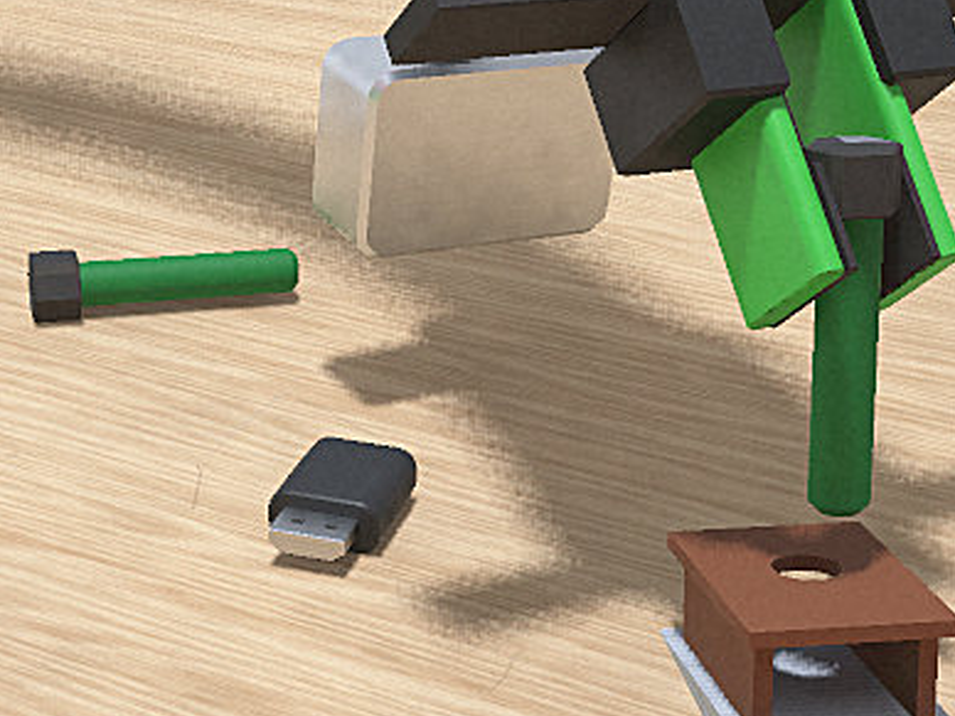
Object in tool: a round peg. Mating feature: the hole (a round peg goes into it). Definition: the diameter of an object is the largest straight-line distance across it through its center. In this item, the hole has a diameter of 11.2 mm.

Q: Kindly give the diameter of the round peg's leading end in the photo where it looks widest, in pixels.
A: 42
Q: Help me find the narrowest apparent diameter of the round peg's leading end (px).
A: 13
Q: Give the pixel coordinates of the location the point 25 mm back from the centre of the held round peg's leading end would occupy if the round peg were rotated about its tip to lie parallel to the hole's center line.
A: (844, 358)
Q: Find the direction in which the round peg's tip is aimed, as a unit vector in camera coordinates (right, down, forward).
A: [0.02, 0.97, 0.24]
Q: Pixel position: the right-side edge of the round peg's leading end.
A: (859, 511)
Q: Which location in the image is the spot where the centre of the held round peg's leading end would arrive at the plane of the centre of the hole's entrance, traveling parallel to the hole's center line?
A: (835, 567)
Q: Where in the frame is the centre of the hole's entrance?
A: (806, 567)
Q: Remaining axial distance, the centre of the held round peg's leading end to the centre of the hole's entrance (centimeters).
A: 0.96 cm
